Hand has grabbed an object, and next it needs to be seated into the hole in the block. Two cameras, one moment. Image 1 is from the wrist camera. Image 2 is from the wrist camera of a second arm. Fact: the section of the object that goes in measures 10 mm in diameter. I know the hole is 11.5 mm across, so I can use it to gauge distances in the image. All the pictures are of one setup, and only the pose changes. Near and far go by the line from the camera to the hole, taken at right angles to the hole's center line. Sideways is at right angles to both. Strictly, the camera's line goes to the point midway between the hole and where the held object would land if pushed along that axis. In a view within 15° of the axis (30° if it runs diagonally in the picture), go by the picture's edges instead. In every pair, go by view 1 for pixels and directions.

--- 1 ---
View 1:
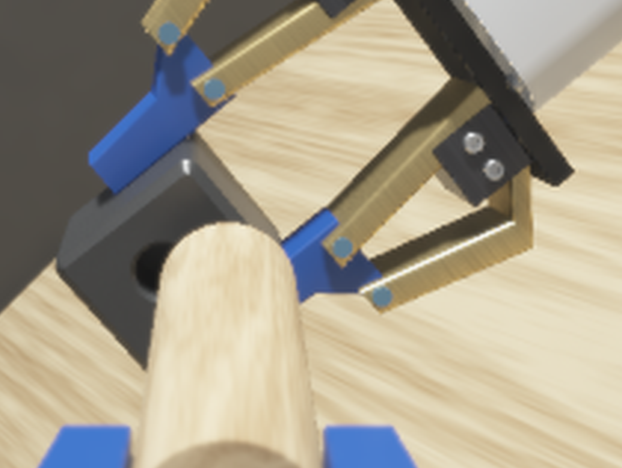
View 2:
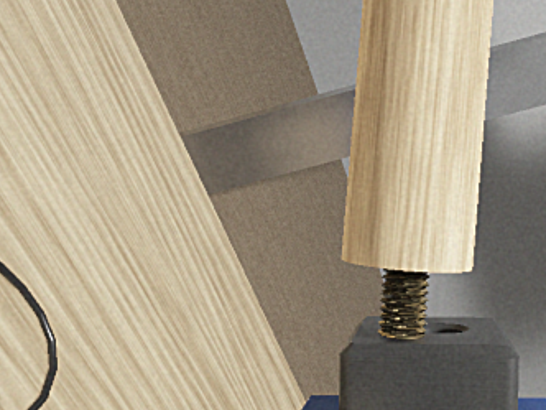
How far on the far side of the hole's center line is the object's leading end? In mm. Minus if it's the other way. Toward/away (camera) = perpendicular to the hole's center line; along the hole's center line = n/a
-0.7
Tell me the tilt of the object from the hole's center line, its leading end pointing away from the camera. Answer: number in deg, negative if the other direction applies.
+3.9
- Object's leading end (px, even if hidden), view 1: [228, 269]
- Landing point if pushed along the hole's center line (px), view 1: [228, 268]
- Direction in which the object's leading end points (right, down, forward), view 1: [-0.02, -0.23, 0.97]

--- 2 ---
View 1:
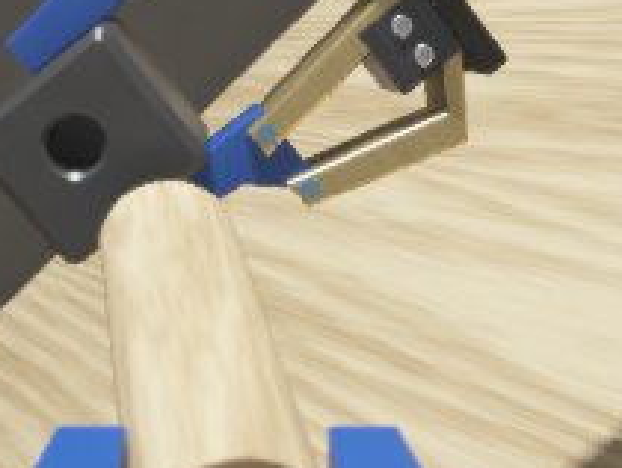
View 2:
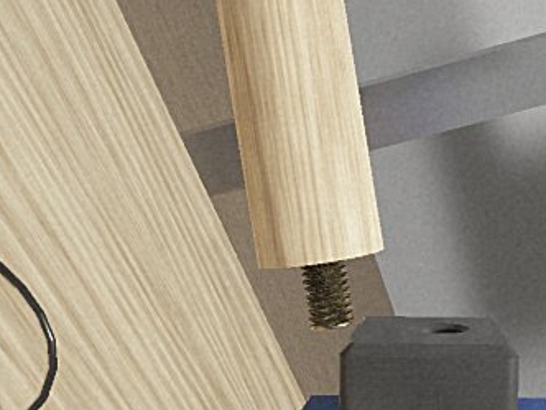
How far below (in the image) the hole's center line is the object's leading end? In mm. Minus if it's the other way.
+15.4
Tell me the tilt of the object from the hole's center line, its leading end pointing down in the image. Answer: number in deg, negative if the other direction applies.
-5.2
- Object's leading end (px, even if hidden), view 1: [162, 221]
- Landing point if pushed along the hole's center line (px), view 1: [162, 219]
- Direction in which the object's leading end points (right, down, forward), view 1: [-0.15, -0.33, 0.93]

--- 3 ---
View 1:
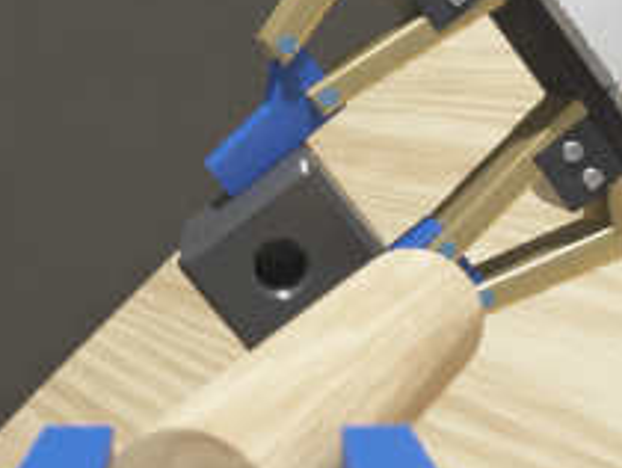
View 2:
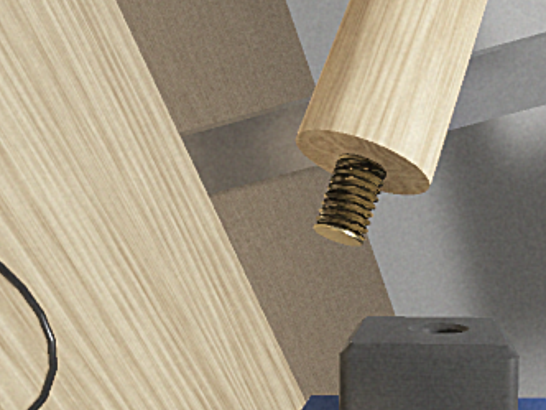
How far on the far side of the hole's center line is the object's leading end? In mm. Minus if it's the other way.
+11.1
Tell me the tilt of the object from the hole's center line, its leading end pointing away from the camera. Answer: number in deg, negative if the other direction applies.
+11.2
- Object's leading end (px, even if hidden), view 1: [433, 299]
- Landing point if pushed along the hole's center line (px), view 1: [417, 271]
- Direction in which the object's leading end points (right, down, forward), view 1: [0.38, -0.17, 0.91]

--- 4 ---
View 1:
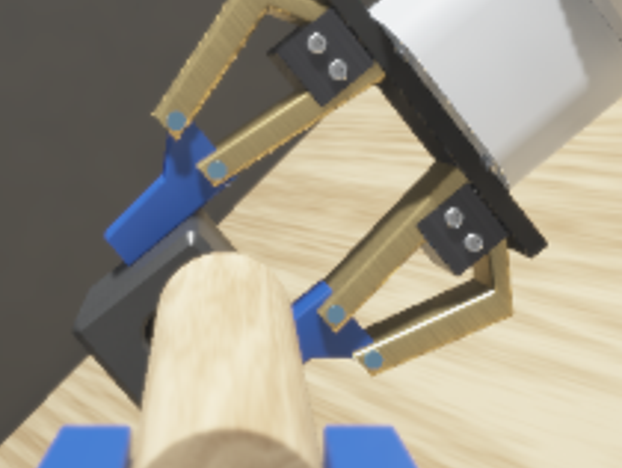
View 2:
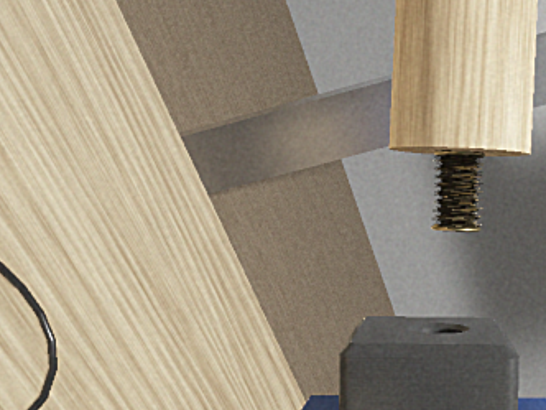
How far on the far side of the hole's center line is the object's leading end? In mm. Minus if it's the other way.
-14.9
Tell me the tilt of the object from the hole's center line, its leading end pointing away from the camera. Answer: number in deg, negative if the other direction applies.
+2.5
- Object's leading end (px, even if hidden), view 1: [224, 302]
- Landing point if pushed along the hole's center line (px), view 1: [224, 275]
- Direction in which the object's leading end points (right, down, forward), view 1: [-0.03, -0.16, 0.99]

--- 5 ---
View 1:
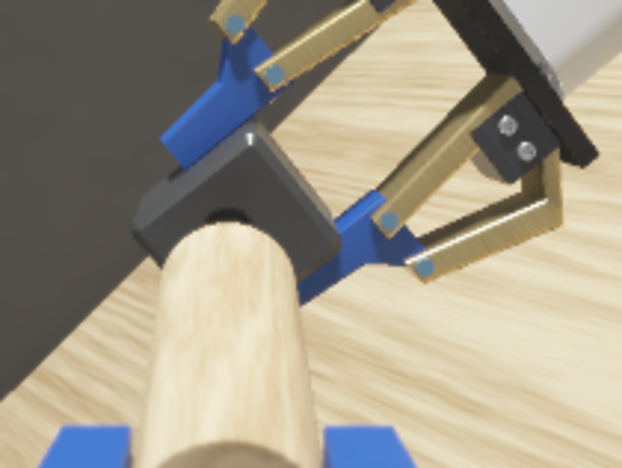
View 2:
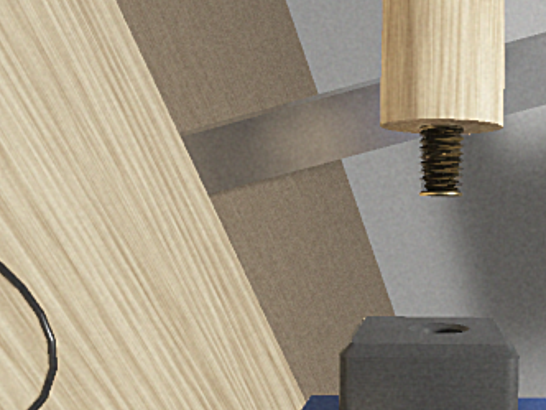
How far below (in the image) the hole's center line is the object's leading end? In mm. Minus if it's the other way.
0.0
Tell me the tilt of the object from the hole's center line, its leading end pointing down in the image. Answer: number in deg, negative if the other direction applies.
0.0
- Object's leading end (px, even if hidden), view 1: [228, 269]
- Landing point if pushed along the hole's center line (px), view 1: [228, 235]
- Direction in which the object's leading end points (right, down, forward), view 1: [-0.02, -0.23, 0.97]

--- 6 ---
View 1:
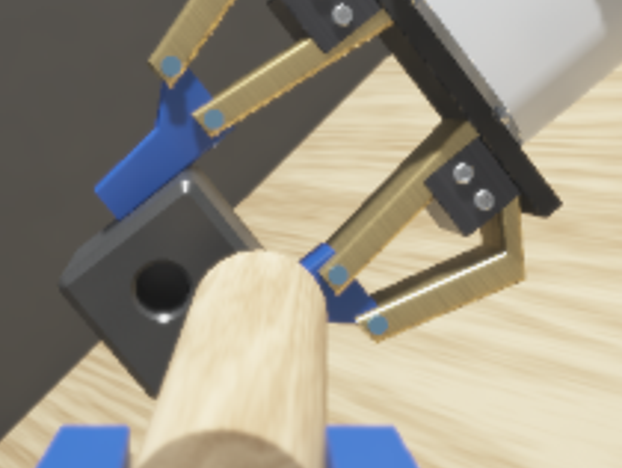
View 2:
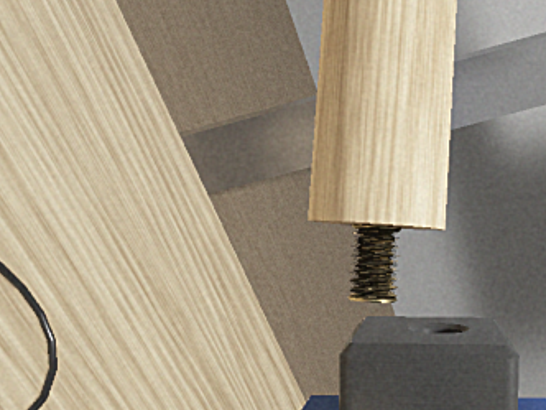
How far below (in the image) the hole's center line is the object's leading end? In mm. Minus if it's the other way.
+0.3
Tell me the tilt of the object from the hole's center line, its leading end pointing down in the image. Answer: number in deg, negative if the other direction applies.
+0.4
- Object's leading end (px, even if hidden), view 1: [262, 299]
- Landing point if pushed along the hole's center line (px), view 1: [260, 290]
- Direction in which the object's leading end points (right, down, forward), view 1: [0.05, -0.16, 0.99]
